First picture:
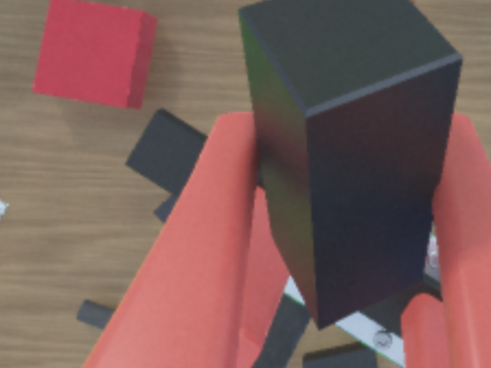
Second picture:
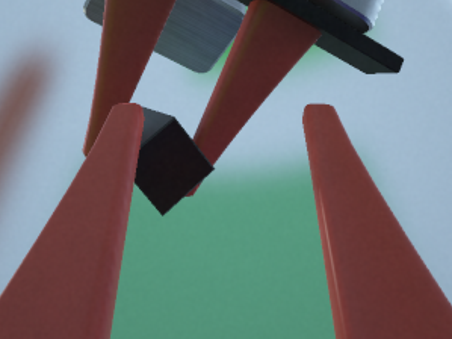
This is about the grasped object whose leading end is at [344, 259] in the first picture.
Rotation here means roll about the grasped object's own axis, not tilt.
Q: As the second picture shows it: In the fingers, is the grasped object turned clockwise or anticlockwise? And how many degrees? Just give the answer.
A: Clockwise, 27 degrees
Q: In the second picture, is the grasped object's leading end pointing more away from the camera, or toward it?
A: Toward
